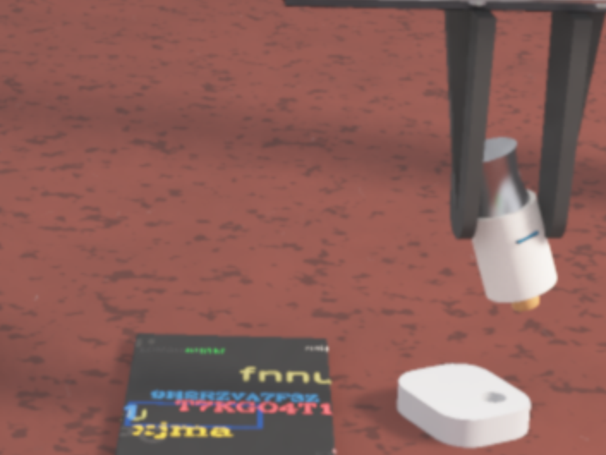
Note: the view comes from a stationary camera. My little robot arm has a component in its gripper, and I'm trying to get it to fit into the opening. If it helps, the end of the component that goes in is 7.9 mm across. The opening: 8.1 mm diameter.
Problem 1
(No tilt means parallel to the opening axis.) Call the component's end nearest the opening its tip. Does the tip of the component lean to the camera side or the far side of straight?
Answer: It leans to the far side, by 5°.
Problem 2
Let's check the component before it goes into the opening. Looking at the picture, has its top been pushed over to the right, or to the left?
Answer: Left
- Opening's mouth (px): (492, 397)
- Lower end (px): (526, 304)
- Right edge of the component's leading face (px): (539, 302)
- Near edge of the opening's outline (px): (492, 402)
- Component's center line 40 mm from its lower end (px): (492, 174)
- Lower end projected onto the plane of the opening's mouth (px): (518, 401)
